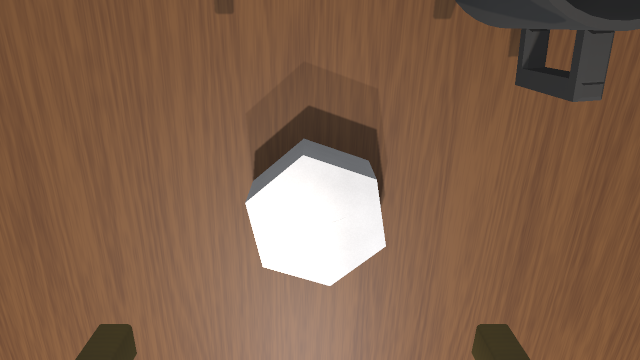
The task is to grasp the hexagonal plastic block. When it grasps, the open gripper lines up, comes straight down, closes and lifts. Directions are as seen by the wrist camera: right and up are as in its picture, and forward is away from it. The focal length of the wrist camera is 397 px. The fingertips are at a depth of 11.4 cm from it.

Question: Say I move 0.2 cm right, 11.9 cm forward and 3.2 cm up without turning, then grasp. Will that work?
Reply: Yes.

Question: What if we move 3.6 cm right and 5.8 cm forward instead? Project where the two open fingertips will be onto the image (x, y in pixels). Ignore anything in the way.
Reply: (282, 284) and (504, 285)

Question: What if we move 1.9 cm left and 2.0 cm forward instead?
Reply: (105, 314) and (393, 314)
